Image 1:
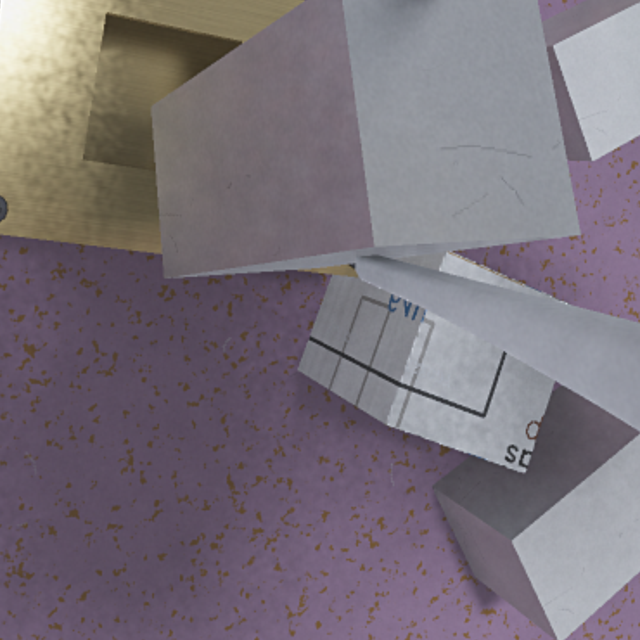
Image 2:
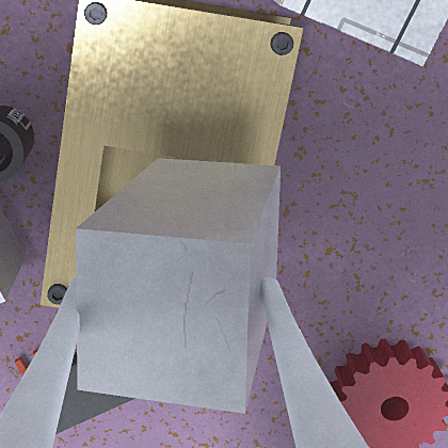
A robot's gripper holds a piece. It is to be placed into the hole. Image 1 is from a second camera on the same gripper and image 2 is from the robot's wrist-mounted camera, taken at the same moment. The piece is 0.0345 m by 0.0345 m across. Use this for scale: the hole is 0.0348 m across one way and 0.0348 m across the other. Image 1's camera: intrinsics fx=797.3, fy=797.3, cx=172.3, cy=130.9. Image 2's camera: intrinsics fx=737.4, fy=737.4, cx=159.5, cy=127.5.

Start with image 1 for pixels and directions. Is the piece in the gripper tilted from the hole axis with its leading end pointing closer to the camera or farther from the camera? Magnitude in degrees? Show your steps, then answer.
Leading end at (234, 189)
50 mm back along its center line: (385, 136)
If it were straight, that would be at (364, 212)
The difference has a component of 24.6 px farther from the camera
At about 5.84 px/mm, that's 24.6 / 5.84 = 4.2 mm
Its rear end leans asin(4.2 / 50) = 5° that way, so its leading end points closer to the camera
Final answer: Closer, 5°

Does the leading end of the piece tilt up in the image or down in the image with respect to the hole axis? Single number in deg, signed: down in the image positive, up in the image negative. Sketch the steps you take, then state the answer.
Leading end at (234, 189)
50 mm back along its center line: (385, 136)
If it were straight, that would be at (364, 212)
The difference has a component of 75.4 px up in the image
At about 6.7 px/mm, that's 75.4 / 6.7 = 11.3 mm
Its rear end leans asin(11.3 / 50) = 13° that way, so its leading end points down in the image
Final answer: 13

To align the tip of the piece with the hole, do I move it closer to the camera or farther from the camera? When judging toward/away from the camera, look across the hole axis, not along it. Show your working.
Image 1: leading end at (234, 189), hole at (165, 98)
Image 2: leading end at (216, 221), hole at (150, 205)
Let g be the gap along the axis, d the offset away from image 1's camera, and s the offset downward in image 1
s ≈ 19.5 mm
In image 1 it looks 11.8 mm out along the axis: 0.3 g + 0.94 d - 0.16 s = 11.8
In image 2 it looks 3.0 mm out along the axis: 0.37 g - 0.93 d - 0.05 s = 3.0
Solving: g = 28.1 mm, d = 6.9 mm
Final answer: Closer

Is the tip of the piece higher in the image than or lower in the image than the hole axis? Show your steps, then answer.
Leading end at (234, 189), hole at (165, 98)
Gap along the axis ≈ 28.2 mm
Pushed straight in, it lands at (189, 180)
Its miss has a component of 81.6 px down in the image
Scale that way ≈ 4.17 px/mm
Offset = 81.6 / 4.17 = 19.6 mm
Final answer: Lower

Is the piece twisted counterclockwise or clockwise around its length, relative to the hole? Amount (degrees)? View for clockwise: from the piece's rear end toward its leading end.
Counterclockwise, 9°

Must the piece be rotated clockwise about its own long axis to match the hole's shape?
Yes
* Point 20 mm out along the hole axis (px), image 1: (193, 94)
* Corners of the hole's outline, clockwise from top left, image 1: (106, 12), (242, 41), (221, 181), (82, 159)
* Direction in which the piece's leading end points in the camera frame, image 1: [-0.39, 0.22, 0.89]
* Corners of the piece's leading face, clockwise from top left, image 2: (157, 158), (280, 165), (276, 285), (156, 273)
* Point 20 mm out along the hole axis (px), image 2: (147, 230)
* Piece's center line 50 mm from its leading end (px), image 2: (178, 288)
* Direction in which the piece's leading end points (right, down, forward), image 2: [0.24, -0.17, 0.96]
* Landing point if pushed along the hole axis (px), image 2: (211, 187)
